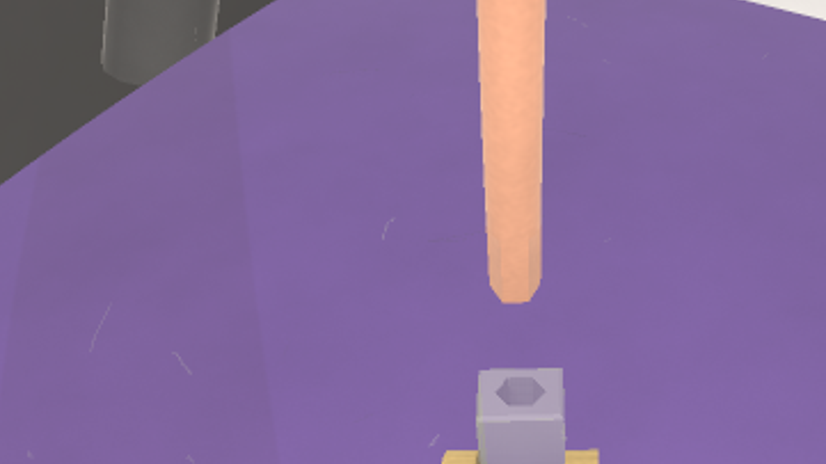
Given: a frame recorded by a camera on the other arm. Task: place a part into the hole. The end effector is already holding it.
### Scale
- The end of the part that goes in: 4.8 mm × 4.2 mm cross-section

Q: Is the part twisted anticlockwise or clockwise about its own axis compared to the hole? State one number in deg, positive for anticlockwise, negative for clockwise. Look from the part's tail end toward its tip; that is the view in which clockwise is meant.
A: +1.9

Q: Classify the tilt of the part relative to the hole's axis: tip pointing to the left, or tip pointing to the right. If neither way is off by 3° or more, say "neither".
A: neither

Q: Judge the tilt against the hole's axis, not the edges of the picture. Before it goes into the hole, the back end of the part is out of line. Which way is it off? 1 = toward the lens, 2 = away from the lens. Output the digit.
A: 1

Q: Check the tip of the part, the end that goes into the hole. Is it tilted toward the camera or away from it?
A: Away from it

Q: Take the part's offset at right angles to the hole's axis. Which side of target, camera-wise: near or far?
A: Far.

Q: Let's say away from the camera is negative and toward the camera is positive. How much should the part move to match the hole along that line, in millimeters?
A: +1.8 mm

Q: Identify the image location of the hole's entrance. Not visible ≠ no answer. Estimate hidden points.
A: [520, 391]

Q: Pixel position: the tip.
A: [515, 285]

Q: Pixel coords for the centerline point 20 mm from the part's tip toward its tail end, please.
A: [512, 145]

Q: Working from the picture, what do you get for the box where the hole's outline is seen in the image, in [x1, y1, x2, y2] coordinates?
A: [496, 377, 544, 406]

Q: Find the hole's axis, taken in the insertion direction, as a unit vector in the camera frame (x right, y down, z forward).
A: [-0.04, 0.79, 0.61]

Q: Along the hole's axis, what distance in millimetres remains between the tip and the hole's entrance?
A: 11.6 mm

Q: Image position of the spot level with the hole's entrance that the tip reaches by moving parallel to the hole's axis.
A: [519, 380]

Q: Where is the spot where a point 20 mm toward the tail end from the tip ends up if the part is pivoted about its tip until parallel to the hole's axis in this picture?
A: [507, 94]

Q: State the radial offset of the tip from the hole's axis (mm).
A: 1.8
